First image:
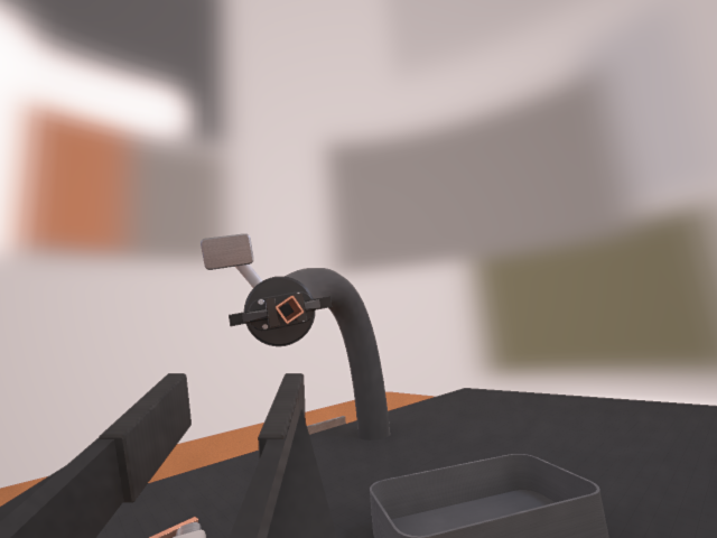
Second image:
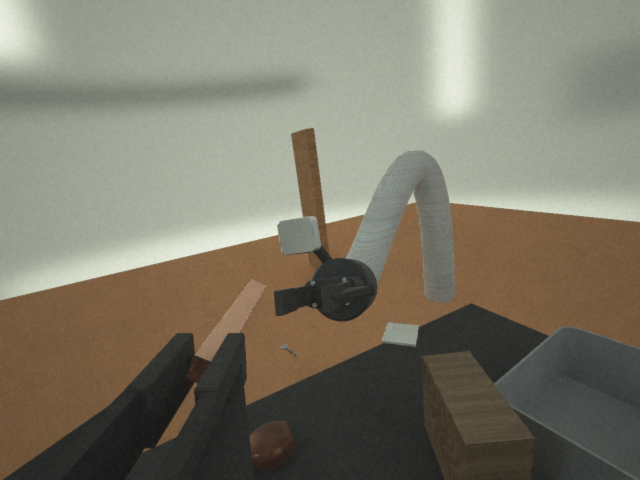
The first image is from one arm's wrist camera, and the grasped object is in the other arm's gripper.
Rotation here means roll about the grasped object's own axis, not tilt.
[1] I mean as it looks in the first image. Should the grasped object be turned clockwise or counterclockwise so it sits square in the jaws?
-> clockwise
